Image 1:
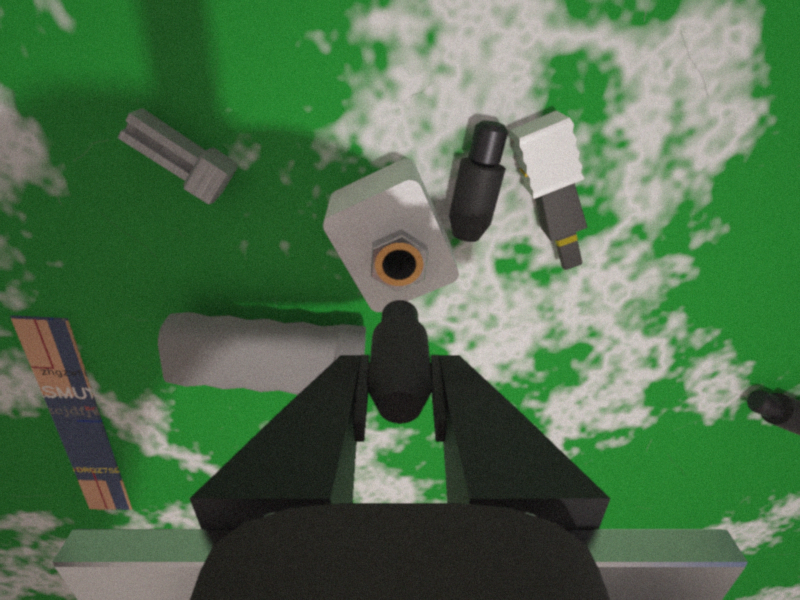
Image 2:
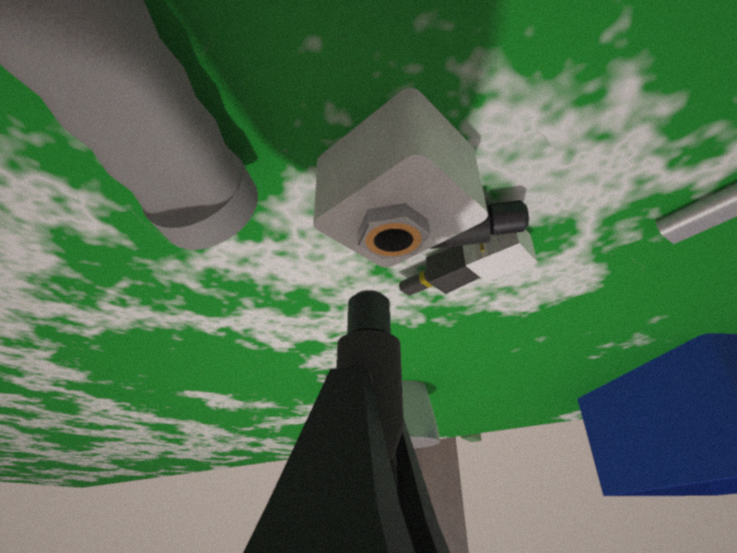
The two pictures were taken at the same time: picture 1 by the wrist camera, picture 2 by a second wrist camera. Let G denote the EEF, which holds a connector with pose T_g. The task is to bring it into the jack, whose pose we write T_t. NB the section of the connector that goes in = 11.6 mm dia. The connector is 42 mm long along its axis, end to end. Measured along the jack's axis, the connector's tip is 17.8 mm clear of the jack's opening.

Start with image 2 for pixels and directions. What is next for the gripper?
Shift the connector 8 mm right and 2 mm to the near side. Then push it straight in.
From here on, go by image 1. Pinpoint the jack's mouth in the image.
[399, 265]
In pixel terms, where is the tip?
[399, 312]
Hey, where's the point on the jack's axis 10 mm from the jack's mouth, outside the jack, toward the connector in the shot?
[400, 279]
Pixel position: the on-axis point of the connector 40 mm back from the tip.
[399, 402]
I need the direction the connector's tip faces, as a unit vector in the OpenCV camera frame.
[0.00, -0.53, 0.85]
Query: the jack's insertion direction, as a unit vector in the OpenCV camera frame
[-0.04, -0.52, 0.85]
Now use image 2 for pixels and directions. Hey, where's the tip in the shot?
[368, 297]
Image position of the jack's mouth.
[393, 240]
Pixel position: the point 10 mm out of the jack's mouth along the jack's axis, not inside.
[394, 269]
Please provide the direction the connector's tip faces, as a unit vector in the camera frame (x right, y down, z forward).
[0.00, -0.84, 0.55]
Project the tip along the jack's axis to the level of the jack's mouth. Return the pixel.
[368, 244]
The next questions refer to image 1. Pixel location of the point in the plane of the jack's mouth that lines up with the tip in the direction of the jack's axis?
[398, 284]
